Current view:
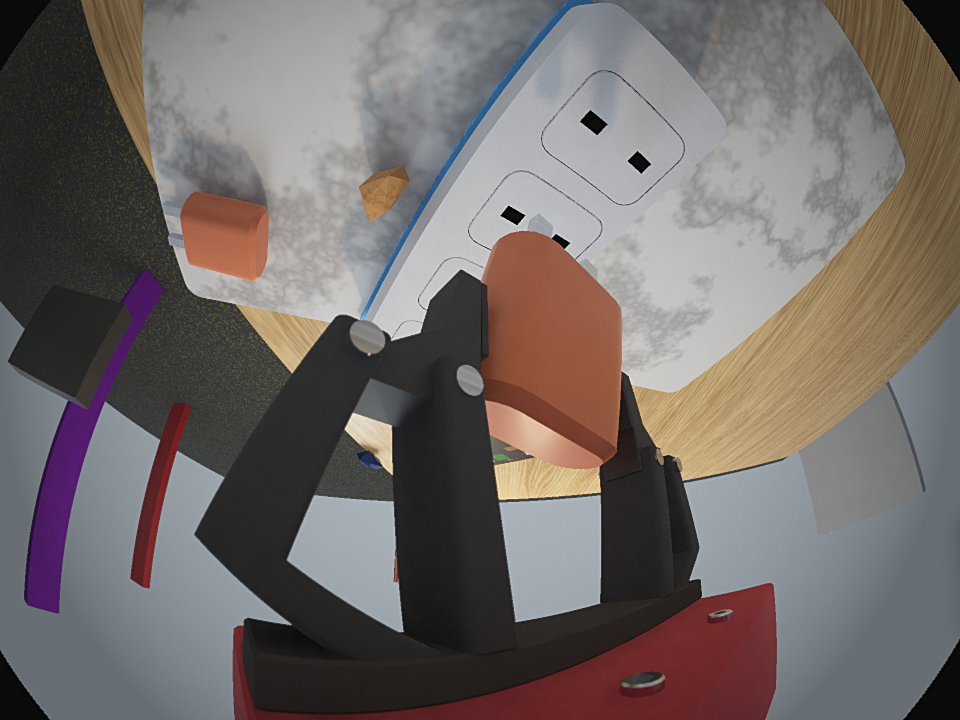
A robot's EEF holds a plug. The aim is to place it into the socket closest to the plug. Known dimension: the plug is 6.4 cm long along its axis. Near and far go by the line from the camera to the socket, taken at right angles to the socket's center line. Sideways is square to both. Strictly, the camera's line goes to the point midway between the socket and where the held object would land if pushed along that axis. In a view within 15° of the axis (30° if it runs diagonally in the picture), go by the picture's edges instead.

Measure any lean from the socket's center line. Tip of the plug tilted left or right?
Right
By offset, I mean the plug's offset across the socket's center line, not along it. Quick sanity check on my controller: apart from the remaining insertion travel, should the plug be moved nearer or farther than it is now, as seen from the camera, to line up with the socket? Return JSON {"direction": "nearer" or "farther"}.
{"direction": "farther"}
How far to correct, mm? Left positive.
8.3 mm
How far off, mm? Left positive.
-8.3 mm
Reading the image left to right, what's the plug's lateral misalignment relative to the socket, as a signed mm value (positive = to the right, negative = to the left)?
+8.3 mm
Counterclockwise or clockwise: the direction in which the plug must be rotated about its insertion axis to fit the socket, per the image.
counterclockwise
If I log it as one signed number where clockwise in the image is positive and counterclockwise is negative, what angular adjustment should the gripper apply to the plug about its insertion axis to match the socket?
-7°
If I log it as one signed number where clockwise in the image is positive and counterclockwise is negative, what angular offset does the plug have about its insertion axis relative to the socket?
7°
